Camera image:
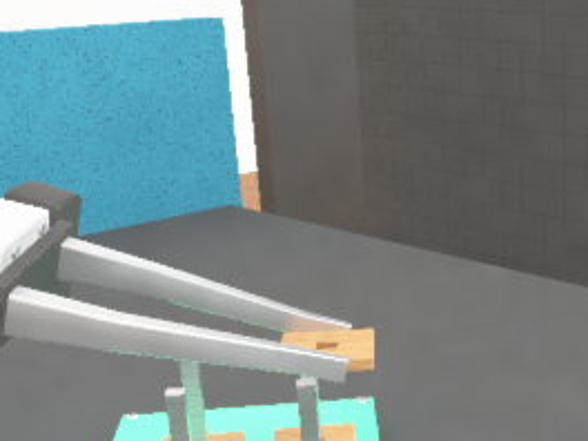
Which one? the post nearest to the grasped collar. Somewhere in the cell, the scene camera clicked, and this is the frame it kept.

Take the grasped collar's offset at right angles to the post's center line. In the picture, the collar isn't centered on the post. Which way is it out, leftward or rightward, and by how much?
Rightward, 9.3 mm
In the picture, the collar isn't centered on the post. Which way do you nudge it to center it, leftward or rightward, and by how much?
Leftward, 9.3 mm
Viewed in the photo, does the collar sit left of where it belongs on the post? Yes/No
No
